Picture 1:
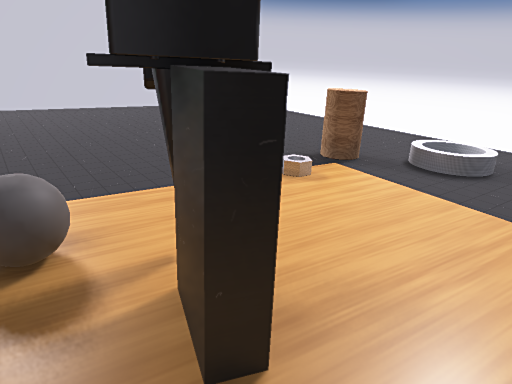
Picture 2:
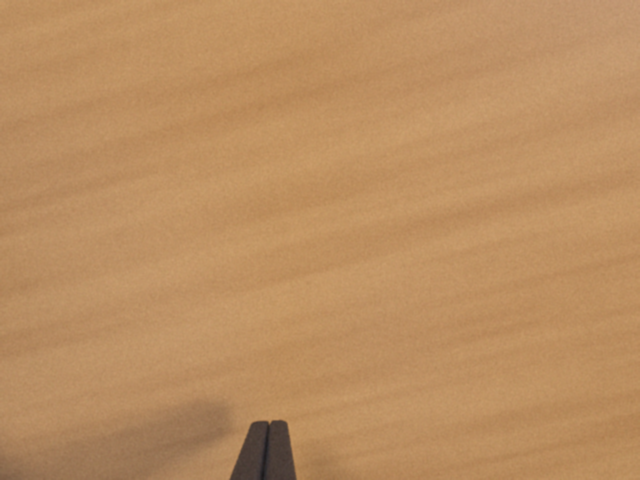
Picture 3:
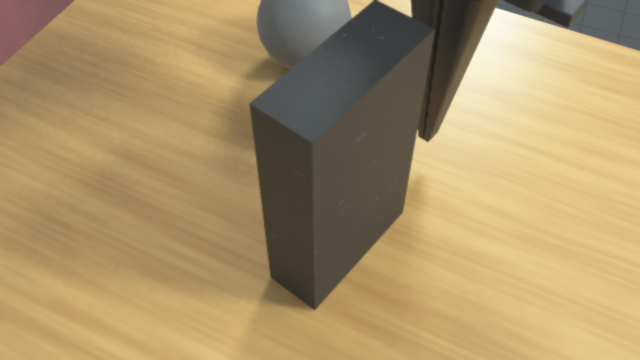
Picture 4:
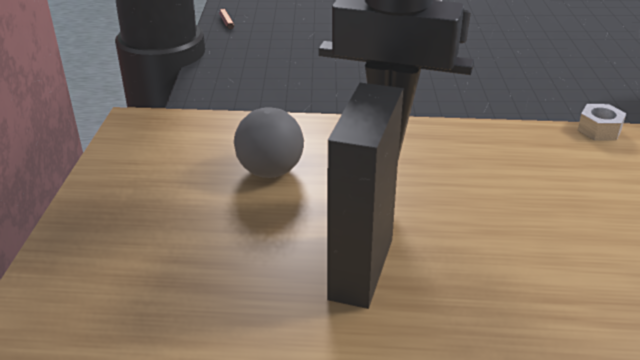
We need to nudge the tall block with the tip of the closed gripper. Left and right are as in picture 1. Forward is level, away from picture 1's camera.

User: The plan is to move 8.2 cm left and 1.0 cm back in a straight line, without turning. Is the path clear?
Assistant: No
